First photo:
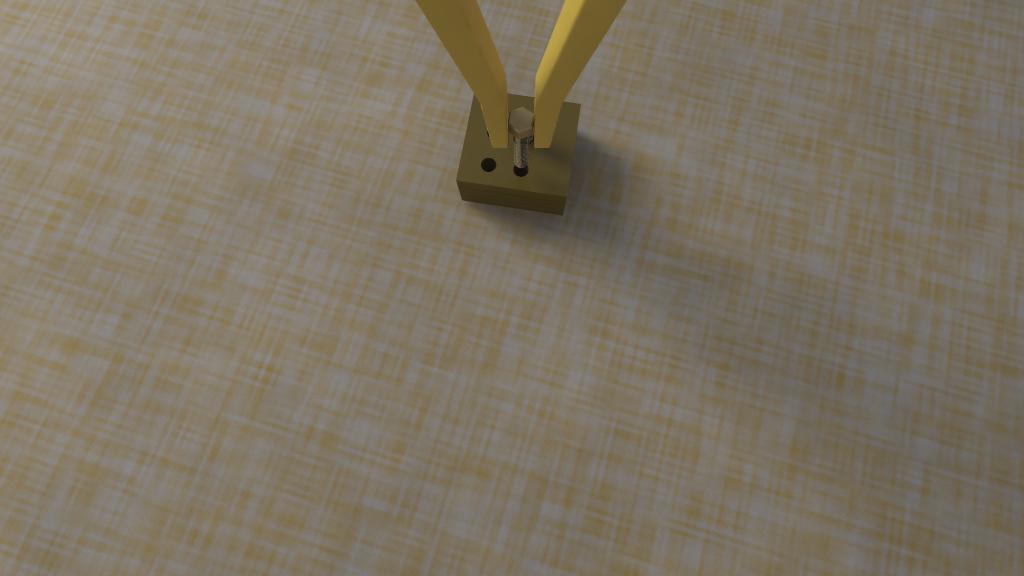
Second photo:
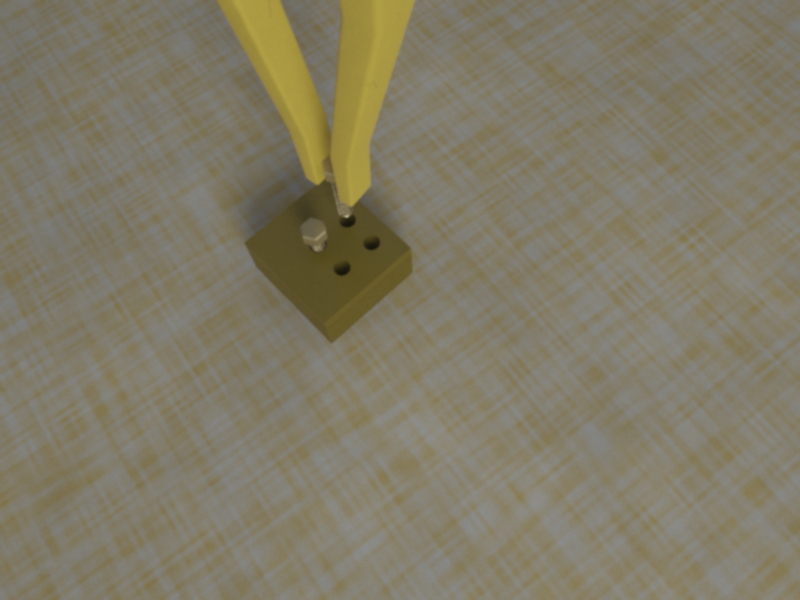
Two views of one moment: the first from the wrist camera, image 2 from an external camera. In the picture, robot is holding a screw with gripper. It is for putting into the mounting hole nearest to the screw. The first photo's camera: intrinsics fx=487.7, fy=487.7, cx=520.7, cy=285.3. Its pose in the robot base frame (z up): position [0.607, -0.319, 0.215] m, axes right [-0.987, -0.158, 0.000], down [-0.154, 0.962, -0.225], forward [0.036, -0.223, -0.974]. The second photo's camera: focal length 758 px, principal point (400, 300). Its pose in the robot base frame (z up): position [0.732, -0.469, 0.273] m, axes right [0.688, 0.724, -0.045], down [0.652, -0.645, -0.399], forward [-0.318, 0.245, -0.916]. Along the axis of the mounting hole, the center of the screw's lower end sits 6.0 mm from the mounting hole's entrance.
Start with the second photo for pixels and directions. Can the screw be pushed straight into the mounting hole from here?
Yes. It's lined up and straight, so guide it straight in.
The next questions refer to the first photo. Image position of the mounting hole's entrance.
(521, 169)
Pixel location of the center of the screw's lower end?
(521, 162)
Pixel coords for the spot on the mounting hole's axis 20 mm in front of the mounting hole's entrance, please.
(520, 142)
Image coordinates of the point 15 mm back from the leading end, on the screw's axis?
(521, 140)
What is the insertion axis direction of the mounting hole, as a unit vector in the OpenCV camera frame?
[0.00, 0.23, 0.97]
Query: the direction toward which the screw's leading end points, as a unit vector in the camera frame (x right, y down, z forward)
[0.01, 0.22, 0.97]
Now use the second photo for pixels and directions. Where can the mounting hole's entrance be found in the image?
(347, 220)
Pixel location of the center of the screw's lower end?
(345, 211)
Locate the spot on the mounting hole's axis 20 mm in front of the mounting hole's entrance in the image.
(340, 189)
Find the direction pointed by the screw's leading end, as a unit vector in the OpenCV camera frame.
[0.04, 0.40, 0.92]
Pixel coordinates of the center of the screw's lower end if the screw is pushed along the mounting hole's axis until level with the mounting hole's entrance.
(347, 219)
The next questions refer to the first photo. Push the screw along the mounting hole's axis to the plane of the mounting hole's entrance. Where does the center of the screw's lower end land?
(521, 169)
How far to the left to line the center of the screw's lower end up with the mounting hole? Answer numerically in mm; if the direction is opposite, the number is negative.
+0.2
